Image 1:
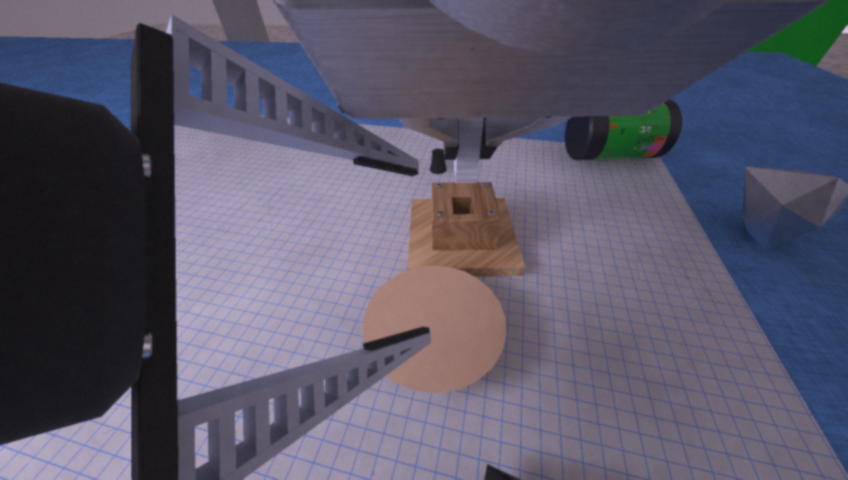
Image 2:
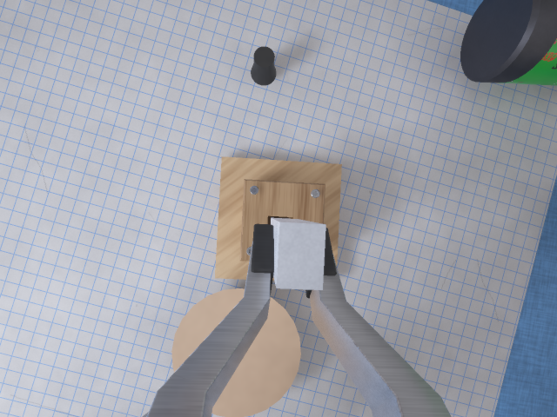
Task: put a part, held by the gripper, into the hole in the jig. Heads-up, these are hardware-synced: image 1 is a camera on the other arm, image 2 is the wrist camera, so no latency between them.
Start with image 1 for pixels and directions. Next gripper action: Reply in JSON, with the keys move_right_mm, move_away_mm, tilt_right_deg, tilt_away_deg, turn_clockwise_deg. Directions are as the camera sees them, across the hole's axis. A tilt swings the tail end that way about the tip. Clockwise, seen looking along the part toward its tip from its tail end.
{"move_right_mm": 0.0, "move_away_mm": -0.2, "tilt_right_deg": 0, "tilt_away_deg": 0, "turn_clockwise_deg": 0}
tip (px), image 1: (464, 174)
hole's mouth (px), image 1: (462, 205)
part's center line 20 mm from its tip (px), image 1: (467, 143)
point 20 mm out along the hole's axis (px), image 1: (464, 178)
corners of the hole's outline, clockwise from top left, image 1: (451, 197), (471, 196), (474, 214), (453, 214)
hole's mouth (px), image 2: (279, 234)
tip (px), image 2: (283, 238)
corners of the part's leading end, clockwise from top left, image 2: (270, 217), (298, 219), (296, 258), (268, 257)
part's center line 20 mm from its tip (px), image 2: (289, 243)
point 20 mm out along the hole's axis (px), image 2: (283, 237)
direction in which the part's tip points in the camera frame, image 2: [-0.05, 0.02, 1.00]
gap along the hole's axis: 22 mm
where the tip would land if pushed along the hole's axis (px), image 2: (279, 233)
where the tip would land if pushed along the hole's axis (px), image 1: (462, 205)

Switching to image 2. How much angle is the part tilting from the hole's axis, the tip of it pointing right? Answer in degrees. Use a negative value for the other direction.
0.0
